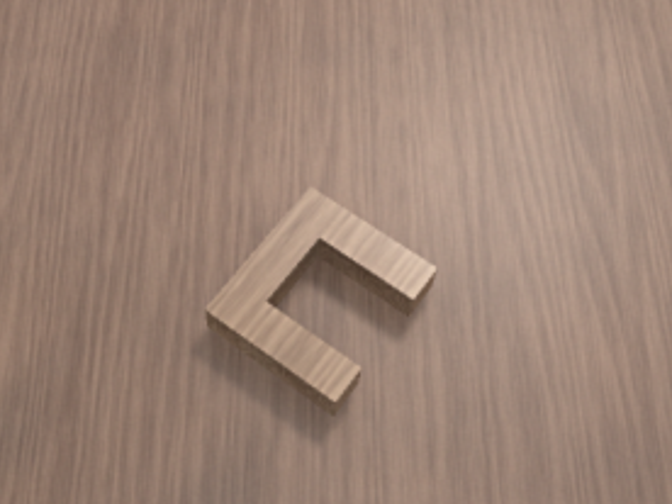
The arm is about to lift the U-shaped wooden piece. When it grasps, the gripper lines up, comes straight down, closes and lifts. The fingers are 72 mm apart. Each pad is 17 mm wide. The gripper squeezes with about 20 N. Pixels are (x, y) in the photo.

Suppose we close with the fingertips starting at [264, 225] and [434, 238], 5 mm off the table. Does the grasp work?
No
